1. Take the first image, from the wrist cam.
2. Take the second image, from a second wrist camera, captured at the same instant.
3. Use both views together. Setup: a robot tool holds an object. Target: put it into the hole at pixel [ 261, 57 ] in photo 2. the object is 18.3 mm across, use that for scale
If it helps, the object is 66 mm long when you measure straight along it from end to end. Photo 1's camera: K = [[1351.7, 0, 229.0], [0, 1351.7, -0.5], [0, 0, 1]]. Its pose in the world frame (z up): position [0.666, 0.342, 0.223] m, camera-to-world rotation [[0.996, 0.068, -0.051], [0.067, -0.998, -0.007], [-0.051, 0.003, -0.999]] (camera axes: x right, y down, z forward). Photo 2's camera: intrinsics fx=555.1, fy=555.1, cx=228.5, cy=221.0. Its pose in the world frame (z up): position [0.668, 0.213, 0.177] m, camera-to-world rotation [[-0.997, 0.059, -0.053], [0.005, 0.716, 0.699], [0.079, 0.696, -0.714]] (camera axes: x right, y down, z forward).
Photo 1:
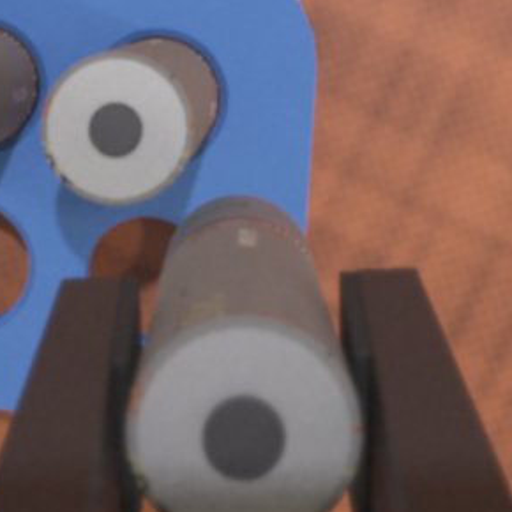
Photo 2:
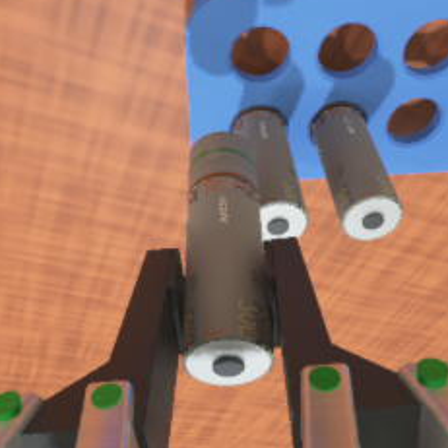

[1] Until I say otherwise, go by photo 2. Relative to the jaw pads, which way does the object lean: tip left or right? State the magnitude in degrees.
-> 0.0°

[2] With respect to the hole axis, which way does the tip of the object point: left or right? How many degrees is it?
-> right, 2.9°

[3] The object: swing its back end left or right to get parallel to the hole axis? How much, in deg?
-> right, 2.9°

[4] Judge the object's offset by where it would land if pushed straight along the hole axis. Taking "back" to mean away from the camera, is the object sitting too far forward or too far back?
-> too far back

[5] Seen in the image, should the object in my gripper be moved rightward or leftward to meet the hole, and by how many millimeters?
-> Rightward, 16.6 mm

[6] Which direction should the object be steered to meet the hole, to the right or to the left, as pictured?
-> It should be steered to the right.
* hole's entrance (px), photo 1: (145, 280)
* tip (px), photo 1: (238, 267)
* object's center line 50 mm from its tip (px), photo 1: (242, 379)
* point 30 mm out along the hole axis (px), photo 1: (119, 328)
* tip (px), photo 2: (221, 157)
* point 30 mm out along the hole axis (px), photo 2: (274, 110)
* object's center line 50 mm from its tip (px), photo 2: (226, 301)
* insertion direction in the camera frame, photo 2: [-0.08, -0.70, 0.71]
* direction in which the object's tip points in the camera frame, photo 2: [-0.03, -0.70, 0.71]
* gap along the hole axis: 36.0 mm
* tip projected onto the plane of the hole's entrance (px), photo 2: (214, 89)
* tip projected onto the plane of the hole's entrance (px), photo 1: (249, 219)
